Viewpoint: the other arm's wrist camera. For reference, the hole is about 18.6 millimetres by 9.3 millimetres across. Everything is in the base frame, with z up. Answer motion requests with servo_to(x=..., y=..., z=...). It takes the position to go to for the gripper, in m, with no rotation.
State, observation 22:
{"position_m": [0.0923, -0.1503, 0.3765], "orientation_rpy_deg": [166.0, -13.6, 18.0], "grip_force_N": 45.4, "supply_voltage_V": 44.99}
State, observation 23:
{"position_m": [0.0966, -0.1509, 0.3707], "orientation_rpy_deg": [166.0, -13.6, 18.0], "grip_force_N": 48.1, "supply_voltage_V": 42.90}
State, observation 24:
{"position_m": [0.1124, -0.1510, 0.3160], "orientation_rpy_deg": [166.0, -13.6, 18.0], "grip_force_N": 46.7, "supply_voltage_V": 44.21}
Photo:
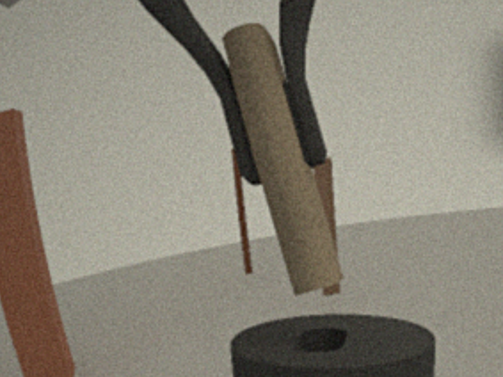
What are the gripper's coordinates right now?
[0.1124, -0.1510, 0.3160]

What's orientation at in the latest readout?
[166.0, -13.6, 18.0]
